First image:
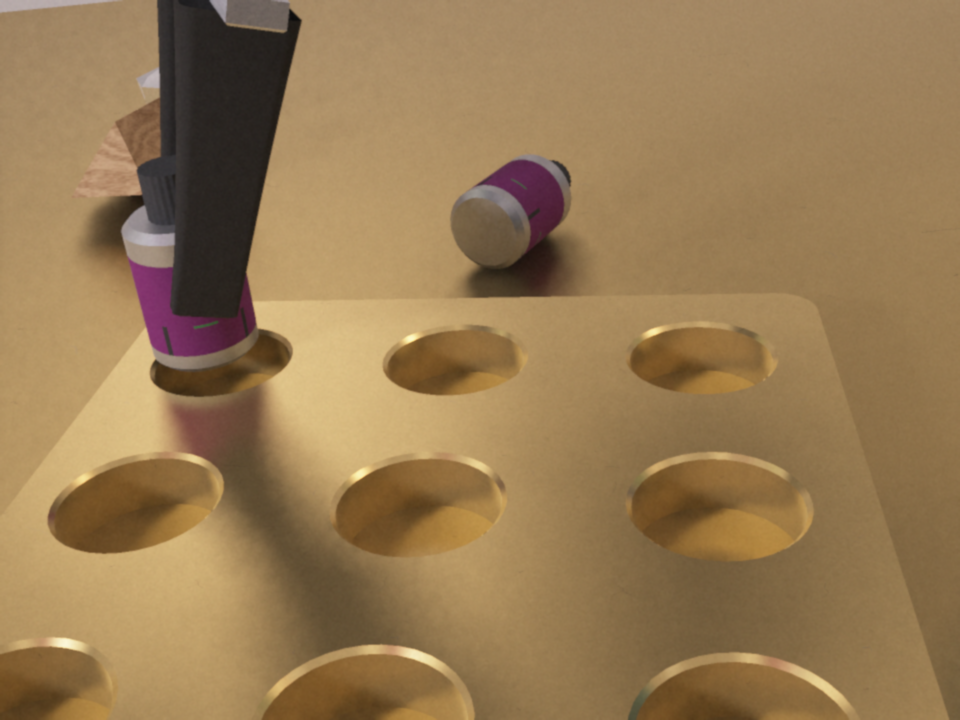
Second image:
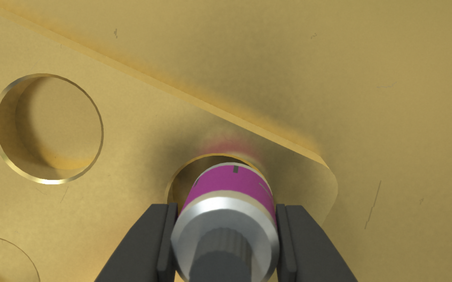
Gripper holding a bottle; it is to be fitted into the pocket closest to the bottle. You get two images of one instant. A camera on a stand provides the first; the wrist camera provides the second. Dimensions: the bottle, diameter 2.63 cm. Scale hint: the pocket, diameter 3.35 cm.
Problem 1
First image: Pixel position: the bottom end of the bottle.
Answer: [207, 348]
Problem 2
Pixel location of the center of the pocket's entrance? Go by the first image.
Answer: [221, 360]
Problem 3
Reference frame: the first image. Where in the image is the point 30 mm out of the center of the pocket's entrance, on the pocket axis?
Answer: [199, 250]
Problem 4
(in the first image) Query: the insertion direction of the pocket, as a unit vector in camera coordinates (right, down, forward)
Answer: [0.07, 0.87, 0.48]
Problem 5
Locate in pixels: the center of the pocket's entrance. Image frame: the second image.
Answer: [218, 206]
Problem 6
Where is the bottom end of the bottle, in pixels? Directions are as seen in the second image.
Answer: [231, 200]
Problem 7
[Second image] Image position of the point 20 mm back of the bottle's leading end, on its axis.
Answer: [227, 225]
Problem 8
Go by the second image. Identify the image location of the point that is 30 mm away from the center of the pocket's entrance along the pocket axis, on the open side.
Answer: [213, 249]
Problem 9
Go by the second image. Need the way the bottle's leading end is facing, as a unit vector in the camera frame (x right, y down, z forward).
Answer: [0.06, -0.20, 0.98]
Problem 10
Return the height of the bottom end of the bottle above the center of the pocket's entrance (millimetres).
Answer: 2.0
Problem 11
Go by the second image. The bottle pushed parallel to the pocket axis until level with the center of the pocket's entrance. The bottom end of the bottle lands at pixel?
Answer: [231, 198]
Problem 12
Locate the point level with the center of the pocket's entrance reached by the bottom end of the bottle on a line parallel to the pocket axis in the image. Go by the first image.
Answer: [209, 355]
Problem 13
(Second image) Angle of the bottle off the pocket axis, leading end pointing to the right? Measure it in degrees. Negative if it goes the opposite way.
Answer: +2
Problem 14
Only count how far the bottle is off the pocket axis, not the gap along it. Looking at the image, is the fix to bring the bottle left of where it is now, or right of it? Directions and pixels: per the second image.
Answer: The fix is to bring it left.
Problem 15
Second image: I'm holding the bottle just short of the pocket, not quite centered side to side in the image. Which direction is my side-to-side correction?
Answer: Leftward.
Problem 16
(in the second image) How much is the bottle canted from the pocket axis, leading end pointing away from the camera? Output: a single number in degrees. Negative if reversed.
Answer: +1
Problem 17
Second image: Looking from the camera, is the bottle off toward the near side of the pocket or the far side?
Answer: Near side
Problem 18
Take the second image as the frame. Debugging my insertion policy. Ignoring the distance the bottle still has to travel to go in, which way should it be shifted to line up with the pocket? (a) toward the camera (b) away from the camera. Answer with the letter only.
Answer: b
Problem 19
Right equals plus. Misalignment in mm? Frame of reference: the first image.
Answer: -2.8 mm
